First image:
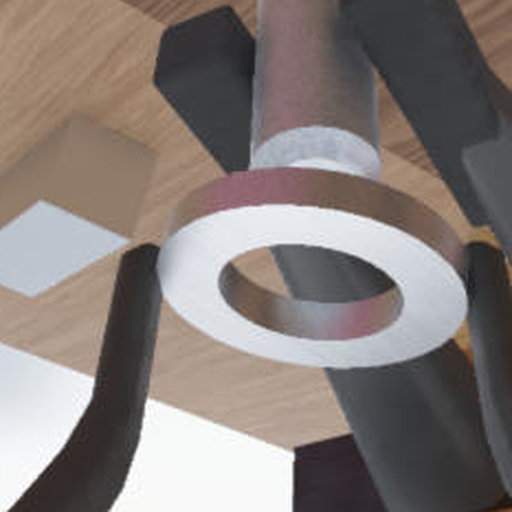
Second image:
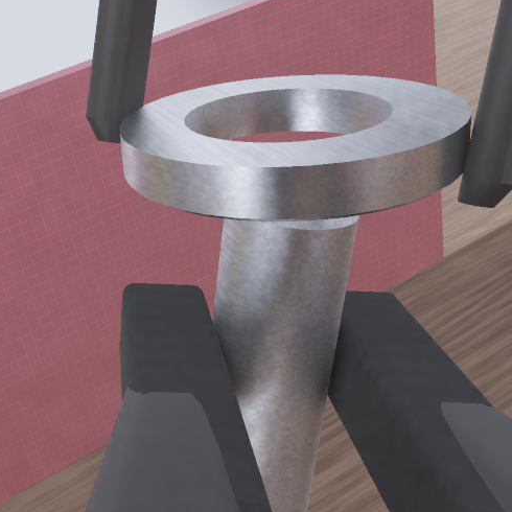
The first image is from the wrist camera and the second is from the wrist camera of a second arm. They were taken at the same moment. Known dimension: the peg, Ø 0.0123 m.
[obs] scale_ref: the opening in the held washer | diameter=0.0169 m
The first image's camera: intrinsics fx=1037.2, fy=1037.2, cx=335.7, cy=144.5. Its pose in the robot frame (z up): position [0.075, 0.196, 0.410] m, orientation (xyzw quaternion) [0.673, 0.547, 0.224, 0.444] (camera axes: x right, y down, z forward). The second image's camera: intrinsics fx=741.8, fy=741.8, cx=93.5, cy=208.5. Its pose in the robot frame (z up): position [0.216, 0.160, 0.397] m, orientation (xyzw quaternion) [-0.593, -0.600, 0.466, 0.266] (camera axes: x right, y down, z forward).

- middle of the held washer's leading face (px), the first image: (316, 256)
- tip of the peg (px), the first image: (316, 189)
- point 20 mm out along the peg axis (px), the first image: (317, 382)
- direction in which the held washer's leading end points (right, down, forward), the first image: [0.11, -0.78, 0.61]
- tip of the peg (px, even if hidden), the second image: (294, 185)
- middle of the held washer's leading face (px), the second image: (286, 159)
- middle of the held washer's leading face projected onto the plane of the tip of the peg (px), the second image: (280, 200)
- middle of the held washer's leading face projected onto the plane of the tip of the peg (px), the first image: (315, 224)

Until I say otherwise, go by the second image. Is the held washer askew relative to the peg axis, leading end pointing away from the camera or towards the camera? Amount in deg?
4° away

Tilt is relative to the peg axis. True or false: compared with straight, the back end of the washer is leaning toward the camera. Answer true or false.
true

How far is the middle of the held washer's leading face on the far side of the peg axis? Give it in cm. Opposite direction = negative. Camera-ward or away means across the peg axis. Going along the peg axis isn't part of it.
-0.50

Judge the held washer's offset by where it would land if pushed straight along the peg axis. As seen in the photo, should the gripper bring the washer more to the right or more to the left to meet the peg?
It should bring it more to the right.

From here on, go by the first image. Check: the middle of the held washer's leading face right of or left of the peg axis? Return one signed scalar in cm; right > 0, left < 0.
0.00
